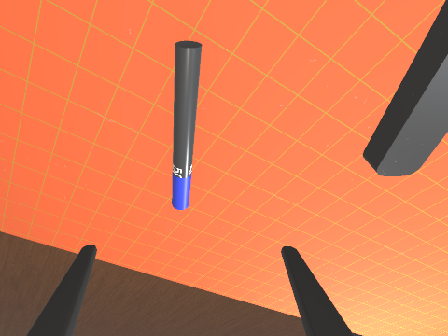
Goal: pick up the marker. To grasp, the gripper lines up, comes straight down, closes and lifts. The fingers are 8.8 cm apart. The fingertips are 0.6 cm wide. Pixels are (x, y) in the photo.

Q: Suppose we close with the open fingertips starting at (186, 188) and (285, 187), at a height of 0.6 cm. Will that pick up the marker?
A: No
